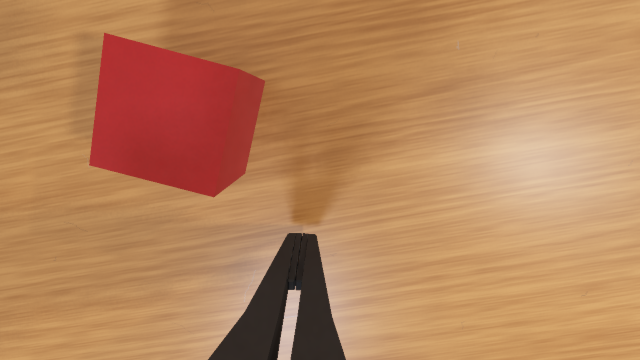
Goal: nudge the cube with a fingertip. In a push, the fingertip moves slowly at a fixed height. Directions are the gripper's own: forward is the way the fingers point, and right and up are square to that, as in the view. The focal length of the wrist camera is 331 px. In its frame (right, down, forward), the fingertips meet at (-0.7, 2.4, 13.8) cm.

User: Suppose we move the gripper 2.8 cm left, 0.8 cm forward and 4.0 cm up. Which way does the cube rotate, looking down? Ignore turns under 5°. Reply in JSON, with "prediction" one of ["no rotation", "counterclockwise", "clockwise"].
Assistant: {"prediction": "no rotation"}

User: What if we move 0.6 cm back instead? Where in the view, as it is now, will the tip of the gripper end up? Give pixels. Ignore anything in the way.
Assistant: (300, 245)

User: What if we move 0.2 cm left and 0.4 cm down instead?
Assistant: (298, 245)

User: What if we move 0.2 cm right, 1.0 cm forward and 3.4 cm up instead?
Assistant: (310, 152)

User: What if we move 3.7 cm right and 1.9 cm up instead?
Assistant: (395, 200)

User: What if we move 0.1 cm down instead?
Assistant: (302, 239)

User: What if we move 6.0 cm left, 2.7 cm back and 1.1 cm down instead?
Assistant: (128, 296)

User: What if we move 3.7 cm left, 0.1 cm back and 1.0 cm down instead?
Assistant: (215, 253)
